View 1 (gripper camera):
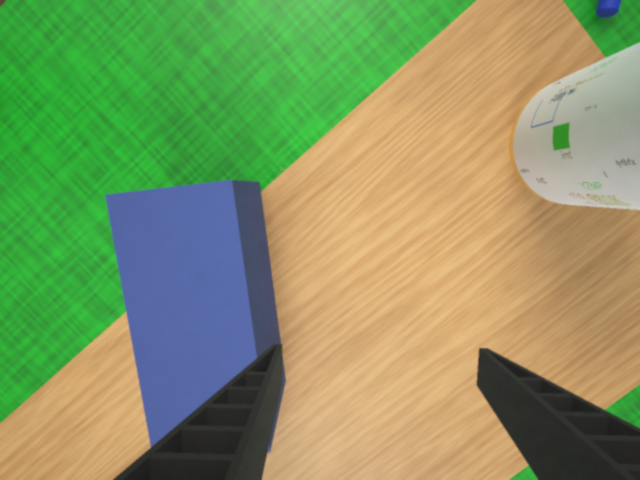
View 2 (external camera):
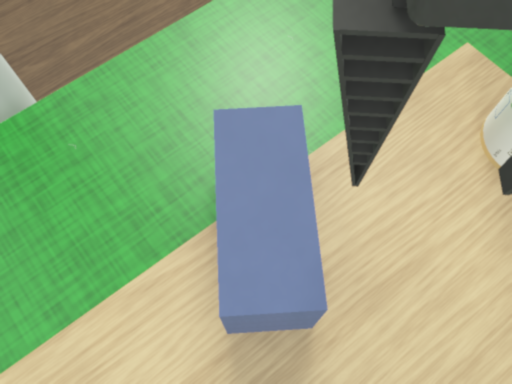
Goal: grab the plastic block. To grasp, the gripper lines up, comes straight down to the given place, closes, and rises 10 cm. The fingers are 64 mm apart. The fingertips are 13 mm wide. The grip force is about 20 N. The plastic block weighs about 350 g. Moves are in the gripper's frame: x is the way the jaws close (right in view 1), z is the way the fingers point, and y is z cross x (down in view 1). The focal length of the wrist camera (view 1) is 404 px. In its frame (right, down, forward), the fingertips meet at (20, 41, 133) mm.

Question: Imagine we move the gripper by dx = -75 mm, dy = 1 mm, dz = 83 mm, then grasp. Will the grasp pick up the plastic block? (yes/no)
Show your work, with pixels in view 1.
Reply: Open fingertips: (159, 294) and (278, 296)
Their height above the table: 15 mm
Way in: clear.
The fingers overlap it by 50 mm from their tips.
Width at the pads: 53 mm
Once gripped, the pads press on it about 5° from head-on.
Weight: about 350 g
Center of mass: (213, 305), 1 mm horizontally from the middle of where it's gripped
The pads can hold that.
Answer: yes
